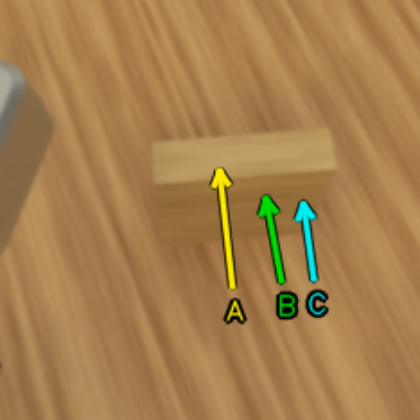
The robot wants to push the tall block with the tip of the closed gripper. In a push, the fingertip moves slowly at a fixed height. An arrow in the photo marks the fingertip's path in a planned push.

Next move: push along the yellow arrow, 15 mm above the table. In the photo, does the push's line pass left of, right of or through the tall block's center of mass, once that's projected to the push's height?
Left of it

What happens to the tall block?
It slides, and turns clockwise by about 45° (seen from above).
